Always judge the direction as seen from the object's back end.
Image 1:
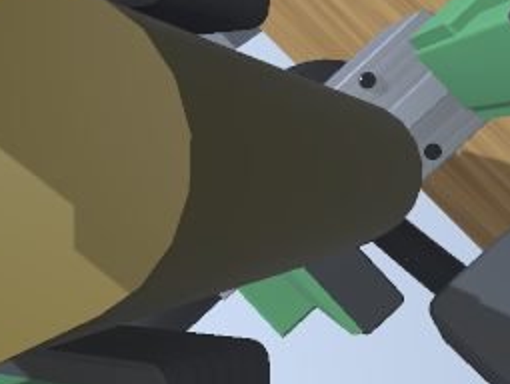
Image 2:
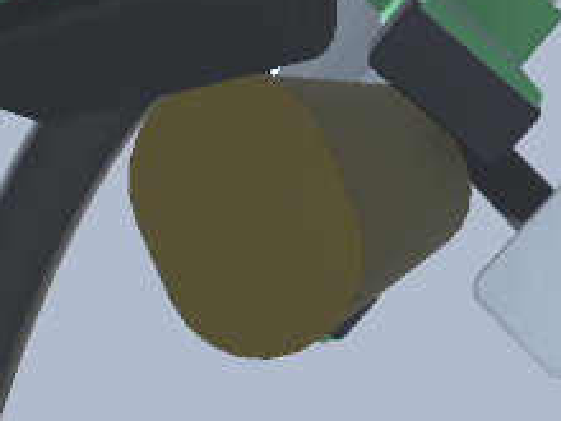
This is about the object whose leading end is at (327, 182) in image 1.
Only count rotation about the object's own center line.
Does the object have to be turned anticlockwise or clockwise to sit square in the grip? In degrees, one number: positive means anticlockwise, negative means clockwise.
-25
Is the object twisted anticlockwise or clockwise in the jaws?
anticlockwise
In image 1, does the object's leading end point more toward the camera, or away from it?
away
